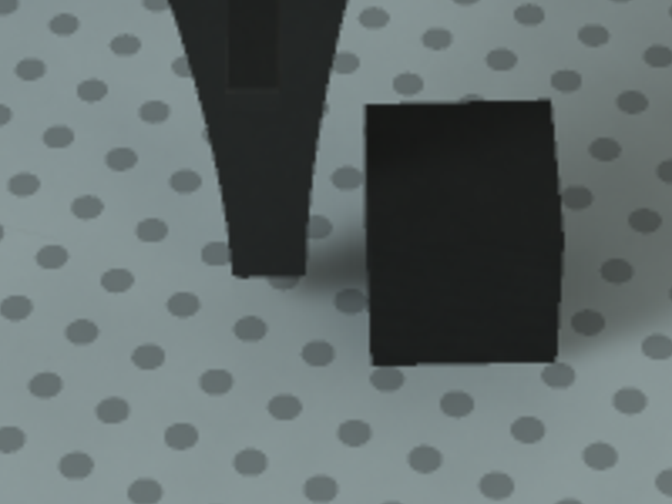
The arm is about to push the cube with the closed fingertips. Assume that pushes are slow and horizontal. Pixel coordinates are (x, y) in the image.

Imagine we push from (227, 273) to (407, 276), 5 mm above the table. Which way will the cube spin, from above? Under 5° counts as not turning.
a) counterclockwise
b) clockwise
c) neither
c
